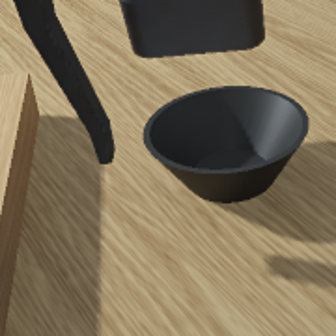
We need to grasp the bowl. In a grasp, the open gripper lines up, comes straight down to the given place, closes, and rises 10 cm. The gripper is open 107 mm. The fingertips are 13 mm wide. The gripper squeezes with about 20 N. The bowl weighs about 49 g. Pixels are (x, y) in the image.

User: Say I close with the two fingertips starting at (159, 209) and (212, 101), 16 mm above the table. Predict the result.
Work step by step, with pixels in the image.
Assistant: Way in: clear.
The fingers overlap it by 17 mm from their tips.
Width at the pads: 79 mm
Once gripped, the pads press on it about 25° from head-on.
Weight: about 49 g
Center of mass: (229, 154), 23 mm horizontally from the middle of where it's gripped
The pads can hold that.
Answer: It's held firmly, and lifts cleanly.
